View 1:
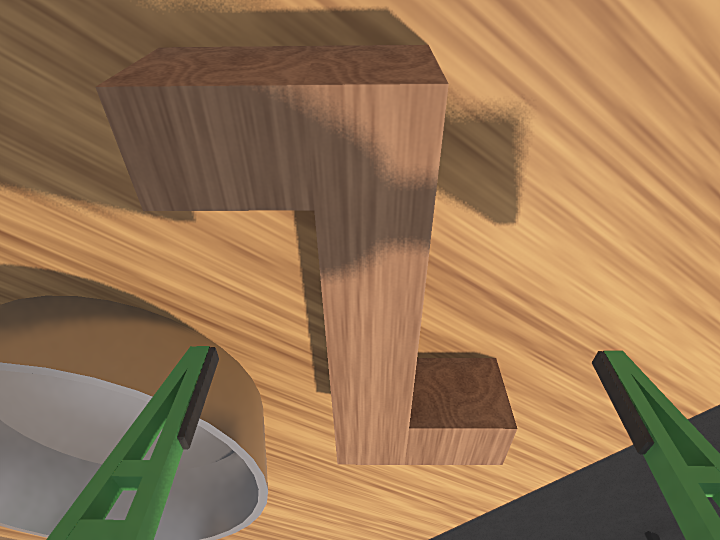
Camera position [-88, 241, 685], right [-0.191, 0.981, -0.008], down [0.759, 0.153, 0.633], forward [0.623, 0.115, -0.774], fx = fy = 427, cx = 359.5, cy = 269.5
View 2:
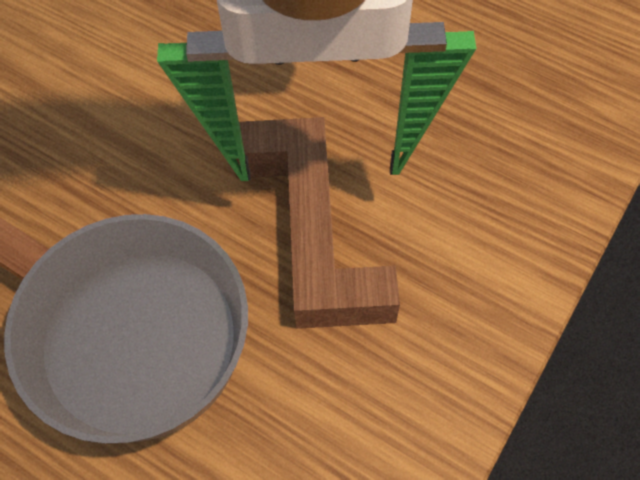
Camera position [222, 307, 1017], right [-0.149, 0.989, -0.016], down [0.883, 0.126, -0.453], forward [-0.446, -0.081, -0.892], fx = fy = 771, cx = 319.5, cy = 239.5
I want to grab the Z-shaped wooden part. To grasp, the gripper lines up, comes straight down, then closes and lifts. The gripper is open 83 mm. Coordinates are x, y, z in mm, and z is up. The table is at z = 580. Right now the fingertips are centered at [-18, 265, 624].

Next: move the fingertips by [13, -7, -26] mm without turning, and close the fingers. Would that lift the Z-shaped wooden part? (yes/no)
yes

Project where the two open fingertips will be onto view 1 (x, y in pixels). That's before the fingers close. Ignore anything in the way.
[219, 306] and [511, 309]

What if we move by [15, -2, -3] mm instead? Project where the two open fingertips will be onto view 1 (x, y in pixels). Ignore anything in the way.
[214, 380] and [551, 383]

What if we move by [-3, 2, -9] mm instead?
[236, 315] and [592, 319]

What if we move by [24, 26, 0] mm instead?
[321, 423] and [637, 426]

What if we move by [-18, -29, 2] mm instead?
[52, 280] and [505, 284]

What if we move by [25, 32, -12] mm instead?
[343, 390] and [631, 393]

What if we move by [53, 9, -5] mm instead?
[253, 452] and [522, 455]
